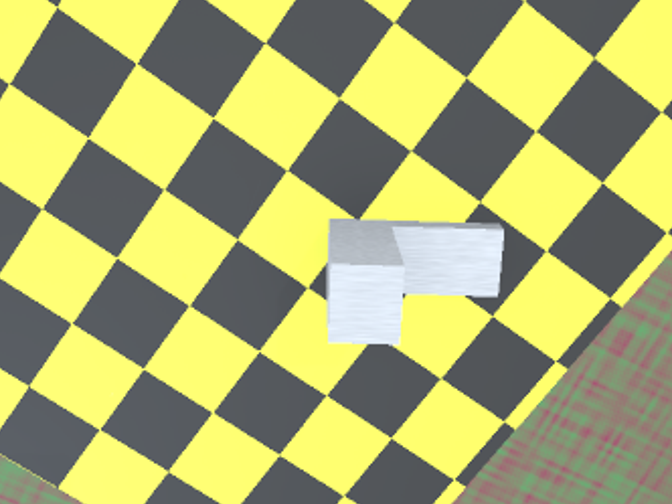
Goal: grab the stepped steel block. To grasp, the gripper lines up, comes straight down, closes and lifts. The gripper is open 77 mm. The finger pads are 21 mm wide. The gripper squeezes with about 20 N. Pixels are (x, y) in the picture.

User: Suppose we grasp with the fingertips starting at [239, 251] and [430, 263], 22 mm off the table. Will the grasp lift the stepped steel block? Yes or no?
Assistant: Yes
